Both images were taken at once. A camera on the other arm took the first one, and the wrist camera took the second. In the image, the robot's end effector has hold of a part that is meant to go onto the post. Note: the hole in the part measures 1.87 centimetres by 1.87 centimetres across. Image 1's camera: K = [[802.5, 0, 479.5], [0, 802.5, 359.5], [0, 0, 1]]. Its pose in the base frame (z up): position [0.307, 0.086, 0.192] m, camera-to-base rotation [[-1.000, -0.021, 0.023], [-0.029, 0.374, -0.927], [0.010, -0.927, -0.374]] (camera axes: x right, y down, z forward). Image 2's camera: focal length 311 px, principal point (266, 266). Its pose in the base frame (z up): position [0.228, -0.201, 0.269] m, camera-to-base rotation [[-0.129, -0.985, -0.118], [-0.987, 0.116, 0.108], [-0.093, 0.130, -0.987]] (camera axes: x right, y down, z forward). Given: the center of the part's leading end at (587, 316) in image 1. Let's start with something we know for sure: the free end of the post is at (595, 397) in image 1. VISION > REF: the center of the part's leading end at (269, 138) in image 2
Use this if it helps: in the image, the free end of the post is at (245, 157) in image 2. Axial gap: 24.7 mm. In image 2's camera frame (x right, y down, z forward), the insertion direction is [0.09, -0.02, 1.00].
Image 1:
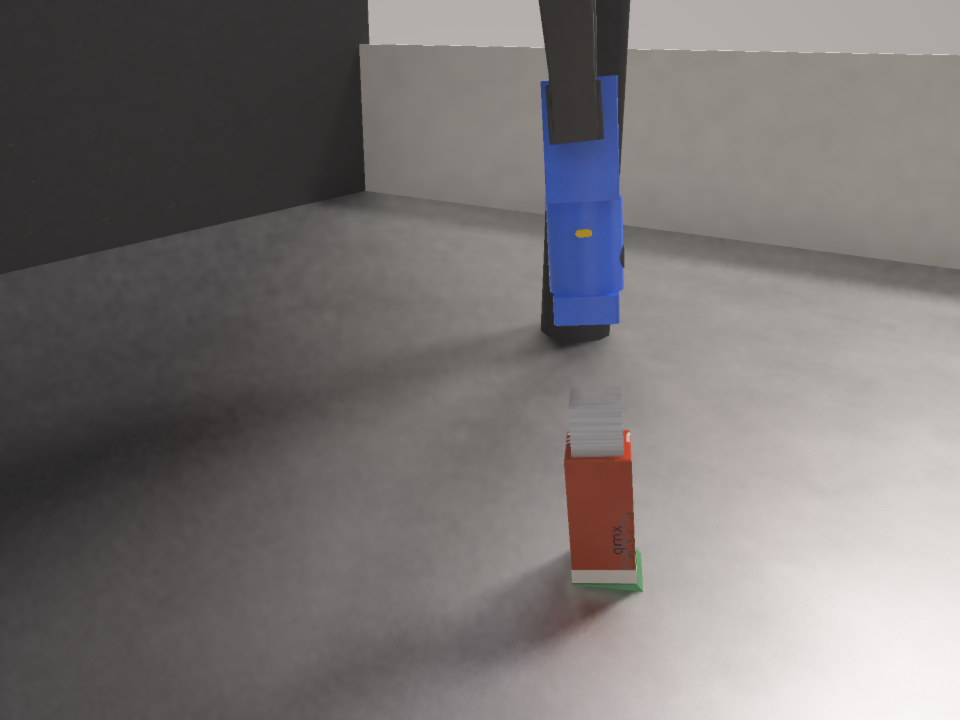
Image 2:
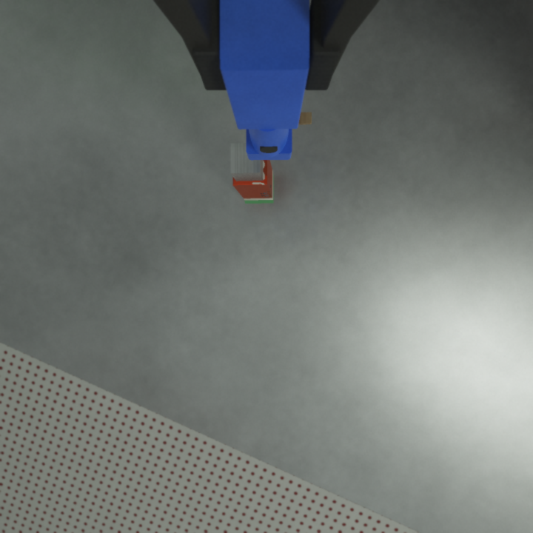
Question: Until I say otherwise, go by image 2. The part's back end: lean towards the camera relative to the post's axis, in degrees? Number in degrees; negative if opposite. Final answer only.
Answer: 2
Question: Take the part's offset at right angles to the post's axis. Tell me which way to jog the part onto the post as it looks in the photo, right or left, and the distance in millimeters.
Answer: Left, 17 millimeters
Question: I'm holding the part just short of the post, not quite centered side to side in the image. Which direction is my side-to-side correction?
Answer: Leftward.
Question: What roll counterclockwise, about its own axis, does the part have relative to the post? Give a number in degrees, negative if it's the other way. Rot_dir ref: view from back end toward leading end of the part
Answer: 0
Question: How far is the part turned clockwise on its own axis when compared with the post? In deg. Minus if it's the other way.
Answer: 0
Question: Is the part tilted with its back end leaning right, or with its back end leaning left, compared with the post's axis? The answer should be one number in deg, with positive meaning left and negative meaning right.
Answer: -3
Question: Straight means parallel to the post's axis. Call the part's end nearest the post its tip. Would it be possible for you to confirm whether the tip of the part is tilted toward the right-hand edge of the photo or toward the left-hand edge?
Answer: It is tilted toward the left-hand edge.
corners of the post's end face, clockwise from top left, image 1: (570, 387), (621, 386), (621, 407), (568, 409)
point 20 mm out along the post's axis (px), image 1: (592, 344)
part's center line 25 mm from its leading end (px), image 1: (585, 249)
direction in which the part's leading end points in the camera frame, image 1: [0.07, 0.95, 0.30]
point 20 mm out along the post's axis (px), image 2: (239, 145)
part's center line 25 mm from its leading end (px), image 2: (268, 117)
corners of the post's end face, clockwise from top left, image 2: (230, 143), (260, 142), (260, 172), (230, 173)
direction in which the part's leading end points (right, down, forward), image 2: [0.03, -0.04, 1.00]
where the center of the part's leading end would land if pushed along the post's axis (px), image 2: (272, 154)
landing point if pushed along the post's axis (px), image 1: (591, 378)
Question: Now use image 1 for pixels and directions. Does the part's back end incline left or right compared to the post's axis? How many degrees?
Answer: 1° right
